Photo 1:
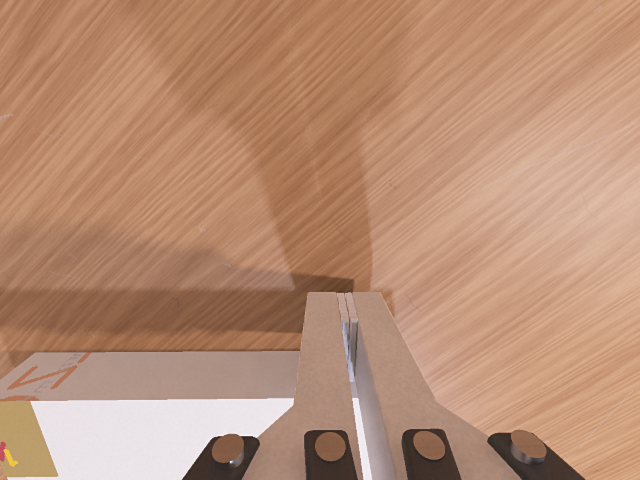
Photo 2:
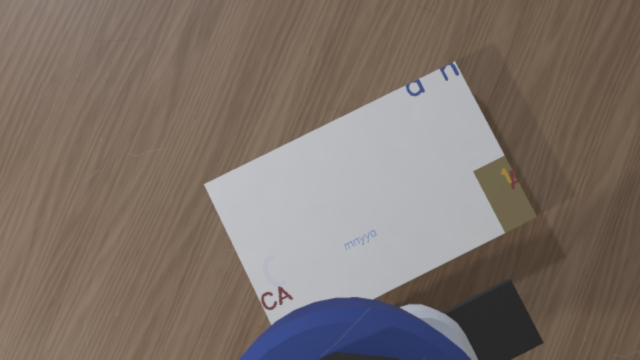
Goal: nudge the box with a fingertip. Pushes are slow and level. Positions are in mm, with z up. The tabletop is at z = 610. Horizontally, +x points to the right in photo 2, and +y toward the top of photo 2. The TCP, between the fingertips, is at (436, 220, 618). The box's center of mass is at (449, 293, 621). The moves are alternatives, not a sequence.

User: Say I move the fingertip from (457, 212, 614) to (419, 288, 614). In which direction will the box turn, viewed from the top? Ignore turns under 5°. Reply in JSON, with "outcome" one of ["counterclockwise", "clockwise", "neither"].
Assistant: {"outcome": "clockwise"}

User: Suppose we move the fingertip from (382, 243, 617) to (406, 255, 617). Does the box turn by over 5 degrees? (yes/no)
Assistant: no

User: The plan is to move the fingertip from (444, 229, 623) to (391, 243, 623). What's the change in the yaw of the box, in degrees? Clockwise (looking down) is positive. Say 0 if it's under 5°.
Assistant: 20

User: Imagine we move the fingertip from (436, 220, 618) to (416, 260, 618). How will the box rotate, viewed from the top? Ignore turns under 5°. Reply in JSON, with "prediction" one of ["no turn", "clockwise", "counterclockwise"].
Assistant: {"prediction": "clockwise"}

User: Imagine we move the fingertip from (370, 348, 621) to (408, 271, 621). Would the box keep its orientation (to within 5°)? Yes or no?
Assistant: No

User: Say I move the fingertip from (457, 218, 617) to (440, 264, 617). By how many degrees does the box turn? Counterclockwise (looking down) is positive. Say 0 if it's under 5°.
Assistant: -7

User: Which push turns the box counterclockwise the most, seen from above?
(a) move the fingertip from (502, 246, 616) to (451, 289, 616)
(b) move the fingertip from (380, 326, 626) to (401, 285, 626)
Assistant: (b)
